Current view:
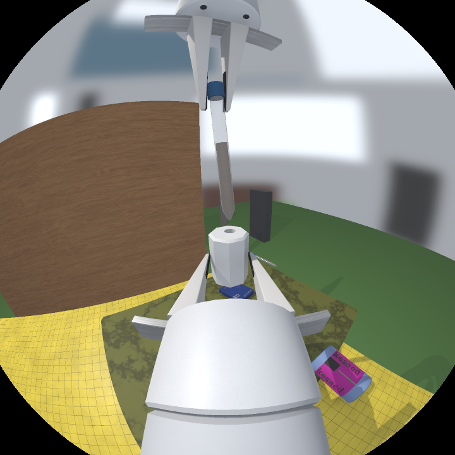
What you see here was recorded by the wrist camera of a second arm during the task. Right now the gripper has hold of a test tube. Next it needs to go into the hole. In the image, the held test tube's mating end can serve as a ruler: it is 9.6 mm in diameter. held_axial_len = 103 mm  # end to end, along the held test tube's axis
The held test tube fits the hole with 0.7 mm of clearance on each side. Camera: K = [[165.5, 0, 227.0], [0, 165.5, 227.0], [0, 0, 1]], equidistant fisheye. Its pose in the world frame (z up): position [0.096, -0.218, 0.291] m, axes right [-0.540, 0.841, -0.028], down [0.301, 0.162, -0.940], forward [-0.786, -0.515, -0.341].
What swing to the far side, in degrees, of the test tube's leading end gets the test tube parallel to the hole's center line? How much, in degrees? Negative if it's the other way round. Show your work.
If it were straight, the test tube would be seen about 71° from end-on
It's seen about 69° from end-on
Its tail end leans 71 - 69 = 2° to the near side, so its leading end points to the far side
Answer: -2
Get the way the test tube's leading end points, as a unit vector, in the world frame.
[-0.09, 0.03, -1.00]
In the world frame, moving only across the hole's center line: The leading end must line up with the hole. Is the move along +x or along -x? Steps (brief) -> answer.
Move right ≈ 0.1 mm, along [-0.54, 0.84, 0.00]
Move to the far side ≈ 27.5 mm, along [-0.84, -0.54, 0.03]
x: 0.1 × -0.54 + 27.5 × -0.84 = -23.2 mm
Answer: -x
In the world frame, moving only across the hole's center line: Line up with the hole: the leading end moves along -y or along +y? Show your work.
Move right ≈ 0.1 mm, along [-0.54, 0.84, 0.00]
Move to the far side ≈ 27.5 mm, along [-0.84, -0.54, 0.03]
y: 0.1 × 0.84 + 27.5 × -0.54 = -14.8 mm
Answer: -y
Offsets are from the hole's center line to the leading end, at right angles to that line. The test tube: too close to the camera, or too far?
Too close
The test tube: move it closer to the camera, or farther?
Farther
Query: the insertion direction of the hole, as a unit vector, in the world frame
[-0.03, -0.01, -1.00]
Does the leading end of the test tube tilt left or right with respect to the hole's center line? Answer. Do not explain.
Right
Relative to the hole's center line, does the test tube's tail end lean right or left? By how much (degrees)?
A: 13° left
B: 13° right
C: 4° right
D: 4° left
D
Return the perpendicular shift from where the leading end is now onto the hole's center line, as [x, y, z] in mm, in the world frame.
[-23.2, -14.7, 0.9]
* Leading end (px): (229, 219)
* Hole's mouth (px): (229, 231)
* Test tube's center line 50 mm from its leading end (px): (222, 152)
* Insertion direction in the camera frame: [0.03, 0.93, 0.37]
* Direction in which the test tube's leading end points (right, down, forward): [0.10, 0.91, 0.39]
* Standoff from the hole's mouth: 20.9 mm
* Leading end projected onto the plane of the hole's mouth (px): (230, 244)
